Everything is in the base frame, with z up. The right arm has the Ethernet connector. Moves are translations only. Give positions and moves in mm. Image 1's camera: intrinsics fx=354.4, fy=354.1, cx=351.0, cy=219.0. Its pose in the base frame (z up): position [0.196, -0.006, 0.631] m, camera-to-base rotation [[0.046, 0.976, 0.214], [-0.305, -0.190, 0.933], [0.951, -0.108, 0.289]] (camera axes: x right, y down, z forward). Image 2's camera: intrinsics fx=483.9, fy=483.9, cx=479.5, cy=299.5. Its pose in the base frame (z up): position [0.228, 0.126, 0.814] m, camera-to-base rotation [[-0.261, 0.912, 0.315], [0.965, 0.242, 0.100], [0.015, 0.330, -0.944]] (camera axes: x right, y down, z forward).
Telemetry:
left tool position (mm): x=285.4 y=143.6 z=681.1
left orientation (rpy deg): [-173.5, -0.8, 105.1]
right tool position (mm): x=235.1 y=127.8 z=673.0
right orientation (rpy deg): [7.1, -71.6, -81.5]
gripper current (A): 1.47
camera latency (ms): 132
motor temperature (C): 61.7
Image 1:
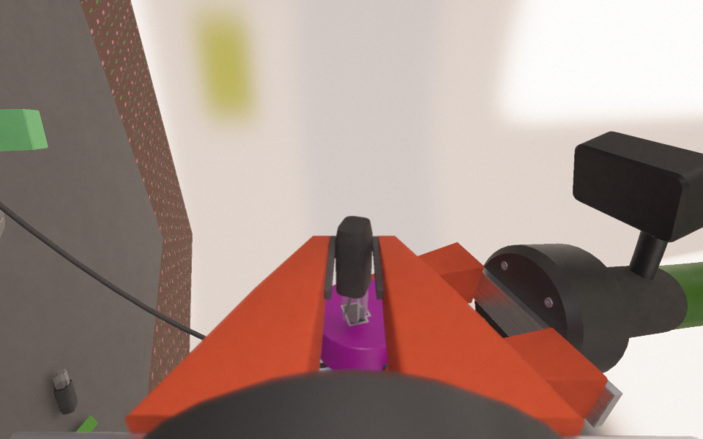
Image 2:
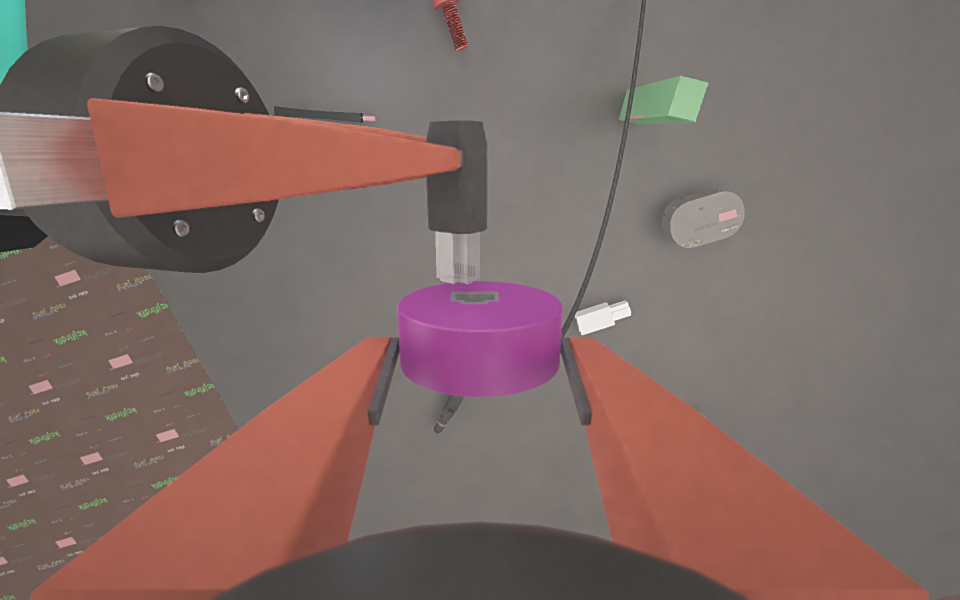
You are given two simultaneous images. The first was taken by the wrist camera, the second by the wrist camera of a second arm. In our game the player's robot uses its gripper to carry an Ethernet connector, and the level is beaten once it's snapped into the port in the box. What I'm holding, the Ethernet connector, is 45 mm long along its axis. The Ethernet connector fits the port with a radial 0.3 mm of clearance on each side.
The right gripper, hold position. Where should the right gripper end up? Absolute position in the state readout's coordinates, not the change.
x=235.1 y=127.8 z=673.0
